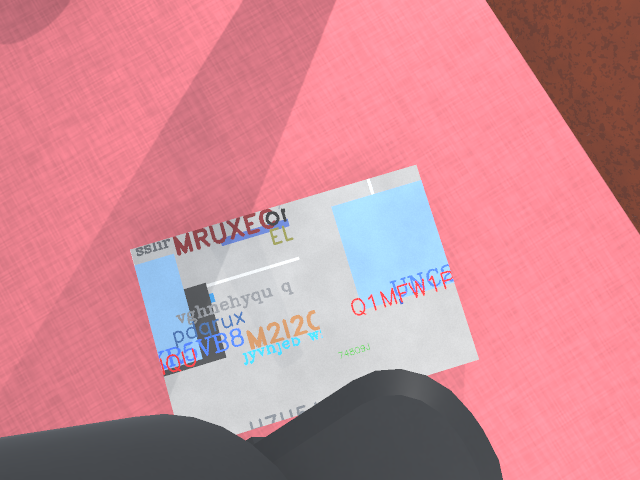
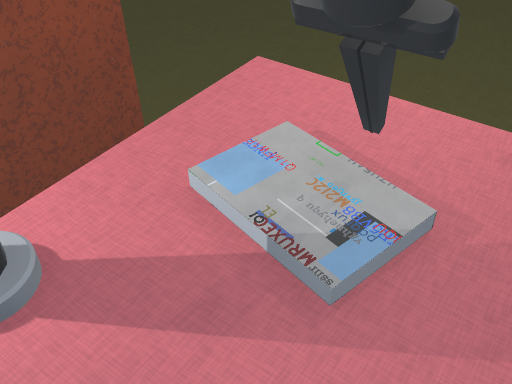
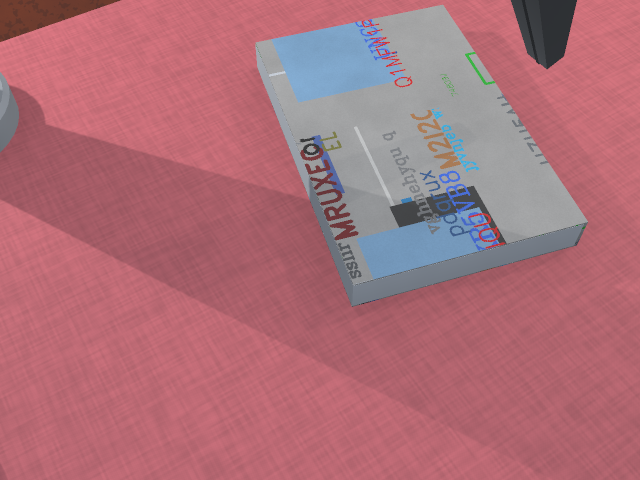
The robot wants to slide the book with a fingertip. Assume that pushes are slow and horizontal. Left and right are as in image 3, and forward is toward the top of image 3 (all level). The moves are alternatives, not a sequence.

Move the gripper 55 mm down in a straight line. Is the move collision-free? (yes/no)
no

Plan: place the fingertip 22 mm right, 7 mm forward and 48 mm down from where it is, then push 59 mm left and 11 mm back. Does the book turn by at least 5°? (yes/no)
no

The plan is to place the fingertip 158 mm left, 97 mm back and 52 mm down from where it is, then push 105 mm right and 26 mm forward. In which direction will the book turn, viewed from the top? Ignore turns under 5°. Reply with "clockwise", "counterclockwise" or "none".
counterclockwise

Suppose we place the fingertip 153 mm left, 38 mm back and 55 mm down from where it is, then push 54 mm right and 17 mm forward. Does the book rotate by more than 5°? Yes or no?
No

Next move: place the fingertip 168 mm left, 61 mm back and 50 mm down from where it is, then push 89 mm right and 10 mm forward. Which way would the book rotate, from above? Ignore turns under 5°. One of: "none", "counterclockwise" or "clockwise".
counterclockwise

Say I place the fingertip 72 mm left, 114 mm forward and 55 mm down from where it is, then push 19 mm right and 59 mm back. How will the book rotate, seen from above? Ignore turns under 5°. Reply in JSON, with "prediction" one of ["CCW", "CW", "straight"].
{"prediction": "CW"}

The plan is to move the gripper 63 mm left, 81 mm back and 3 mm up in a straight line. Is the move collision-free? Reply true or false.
true

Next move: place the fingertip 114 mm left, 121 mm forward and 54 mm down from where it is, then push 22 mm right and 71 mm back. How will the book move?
It slides along with almost no turn.
